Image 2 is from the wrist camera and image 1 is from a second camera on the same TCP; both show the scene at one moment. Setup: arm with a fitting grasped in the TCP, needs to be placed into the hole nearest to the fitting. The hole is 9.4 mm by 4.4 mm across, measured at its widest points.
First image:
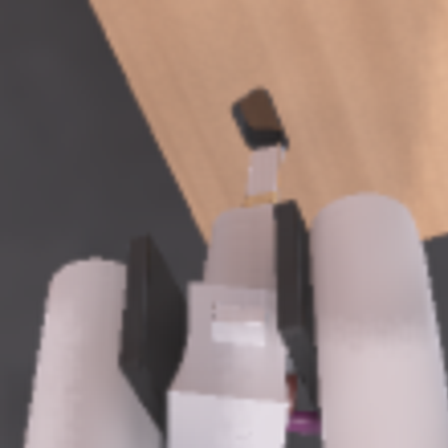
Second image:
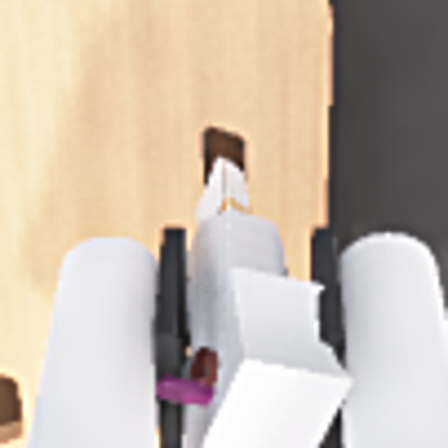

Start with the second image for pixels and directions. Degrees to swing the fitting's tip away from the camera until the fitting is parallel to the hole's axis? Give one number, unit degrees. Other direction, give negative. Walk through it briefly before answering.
Tip at [220, 187]
30 mm back along its center line: [250, 368]
If it were straight, that would be at [216, 365]
The difference has a component of 3.9 px away from the camera
At about 7.78 px/mm, that's 3.9 / 7.78 = 0.5 mm
Its tail end leans asin(0.5 / 30) = 1° that way, so its tip points toward the camera
=> 1
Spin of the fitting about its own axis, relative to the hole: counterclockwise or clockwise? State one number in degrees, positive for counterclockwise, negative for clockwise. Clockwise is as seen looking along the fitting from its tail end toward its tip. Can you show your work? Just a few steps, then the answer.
Across its tip, its midline runs from [206, 184] to [235, 190]
Matched to the hole, that would run from [205, 188] to [236, 186]
So it's rolled about 21° clockwise
=> -21
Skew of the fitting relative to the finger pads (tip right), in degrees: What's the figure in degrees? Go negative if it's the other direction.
-6
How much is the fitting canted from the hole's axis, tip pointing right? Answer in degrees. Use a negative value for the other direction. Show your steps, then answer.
Tip at [220, 187]
30 mm back along its center line: [250, 368]
If it were straight, that would be at [216, 365]
The difference has a component of 34.2 px right
At about 10.49 px/mm, that's 34.2 / 10.49 = 3.3 mm
Its tail end leans asin(3.3 / 30) = 6° that way, so its tip points left
=> -6
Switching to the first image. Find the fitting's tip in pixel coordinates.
[265, 171]
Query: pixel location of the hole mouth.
[258, 123]
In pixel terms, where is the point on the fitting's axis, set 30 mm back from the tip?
[237, 375]
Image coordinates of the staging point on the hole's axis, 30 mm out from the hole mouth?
[263, 310]
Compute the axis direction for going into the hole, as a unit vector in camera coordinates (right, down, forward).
[-0.01, -0.53, 0.85]
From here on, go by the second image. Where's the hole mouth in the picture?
[224, 161]
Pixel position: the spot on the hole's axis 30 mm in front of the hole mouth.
[220, 325]
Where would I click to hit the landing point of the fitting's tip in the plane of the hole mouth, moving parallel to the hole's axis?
[221, 152]
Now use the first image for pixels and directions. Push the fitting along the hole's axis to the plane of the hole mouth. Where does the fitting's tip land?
[264, 130]
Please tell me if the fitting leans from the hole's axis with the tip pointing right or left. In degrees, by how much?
Right, 6°
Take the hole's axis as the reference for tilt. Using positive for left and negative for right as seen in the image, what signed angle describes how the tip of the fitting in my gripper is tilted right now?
-6°
